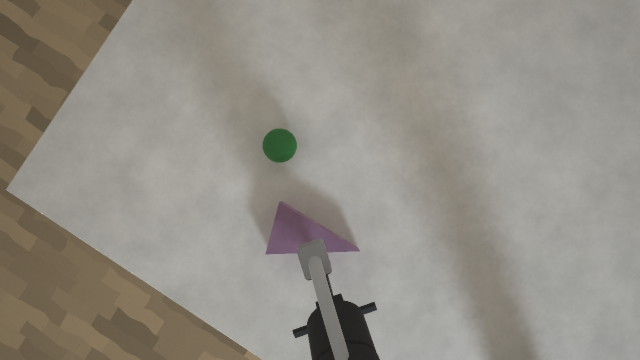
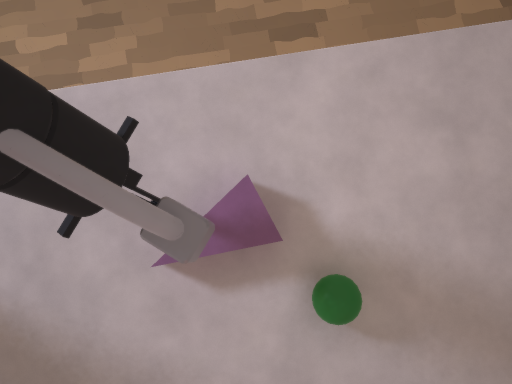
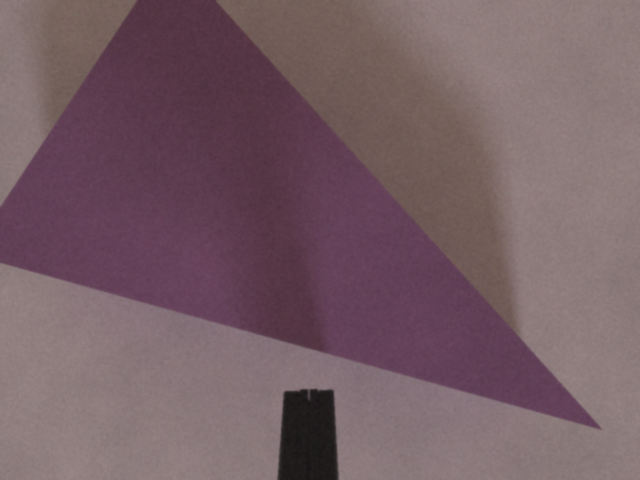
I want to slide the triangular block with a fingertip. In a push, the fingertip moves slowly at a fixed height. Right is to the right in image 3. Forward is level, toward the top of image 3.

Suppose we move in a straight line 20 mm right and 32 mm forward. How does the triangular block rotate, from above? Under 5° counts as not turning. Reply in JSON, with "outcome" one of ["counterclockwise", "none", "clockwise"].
{"outcome": "counterclockwise"}
